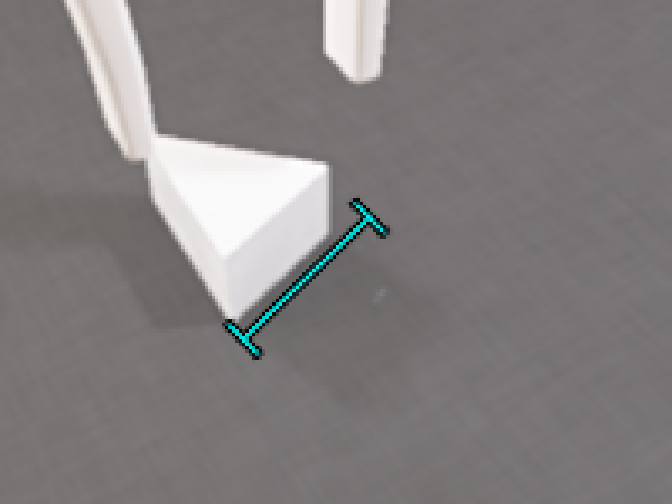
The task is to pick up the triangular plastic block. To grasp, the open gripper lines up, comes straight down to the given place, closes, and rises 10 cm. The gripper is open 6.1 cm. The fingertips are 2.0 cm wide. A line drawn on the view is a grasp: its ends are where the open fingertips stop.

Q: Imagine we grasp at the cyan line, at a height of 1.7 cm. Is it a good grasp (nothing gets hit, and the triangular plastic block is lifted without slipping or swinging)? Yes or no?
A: No
